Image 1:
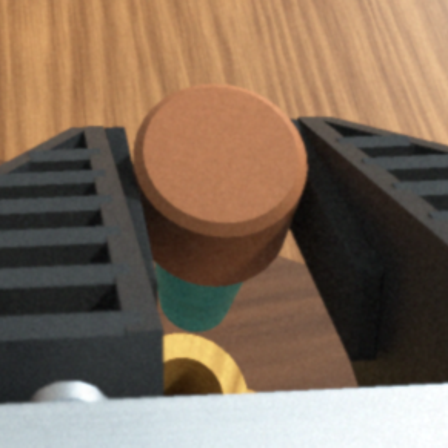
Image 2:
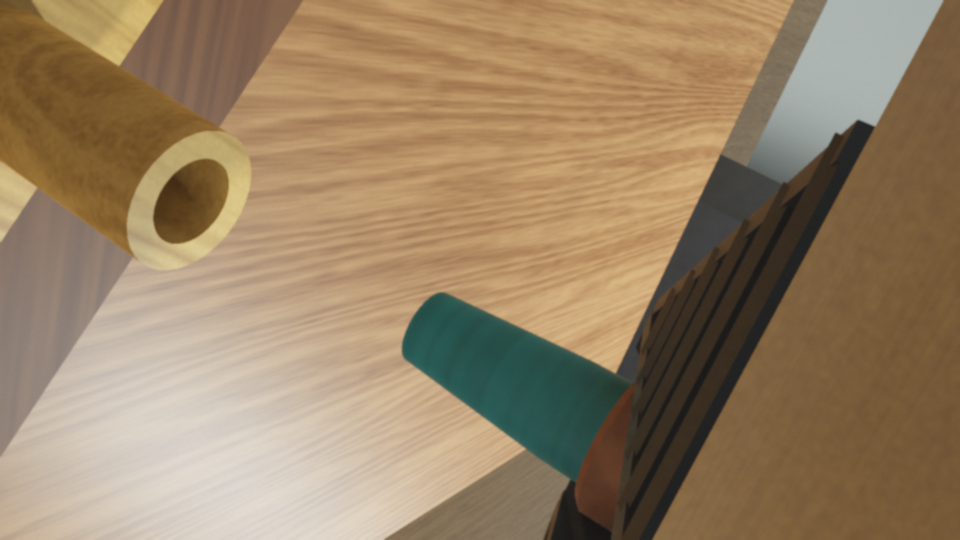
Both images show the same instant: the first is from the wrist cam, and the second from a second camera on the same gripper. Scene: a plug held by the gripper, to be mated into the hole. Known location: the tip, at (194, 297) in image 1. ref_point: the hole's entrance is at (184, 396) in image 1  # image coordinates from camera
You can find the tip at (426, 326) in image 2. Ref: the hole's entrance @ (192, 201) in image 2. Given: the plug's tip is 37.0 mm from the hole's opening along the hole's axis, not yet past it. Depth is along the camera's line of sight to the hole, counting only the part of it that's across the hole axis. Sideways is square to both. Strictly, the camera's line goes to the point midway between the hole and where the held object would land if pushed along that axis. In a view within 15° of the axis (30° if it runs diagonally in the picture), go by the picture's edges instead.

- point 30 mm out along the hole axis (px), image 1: (205, 336)
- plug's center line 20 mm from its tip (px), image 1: (205, 236)
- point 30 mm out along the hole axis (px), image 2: (362, 315)
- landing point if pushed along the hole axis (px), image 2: (213, 188)
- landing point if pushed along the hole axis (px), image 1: (171, 378)

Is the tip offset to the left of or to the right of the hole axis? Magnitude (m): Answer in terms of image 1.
left, 0.0030 m

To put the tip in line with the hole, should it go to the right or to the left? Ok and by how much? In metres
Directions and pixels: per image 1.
right, 0.0030 m

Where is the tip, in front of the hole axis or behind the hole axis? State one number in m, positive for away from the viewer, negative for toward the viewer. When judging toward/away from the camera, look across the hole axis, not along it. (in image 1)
0.0019

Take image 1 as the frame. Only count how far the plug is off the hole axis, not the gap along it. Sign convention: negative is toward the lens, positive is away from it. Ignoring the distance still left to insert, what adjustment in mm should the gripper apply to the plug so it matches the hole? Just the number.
-1.9

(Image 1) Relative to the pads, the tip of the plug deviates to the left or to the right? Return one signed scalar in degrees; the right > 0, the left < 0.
2

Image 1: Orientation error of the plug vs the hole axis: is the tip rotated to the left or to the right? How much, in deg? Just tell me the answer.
right, 2°
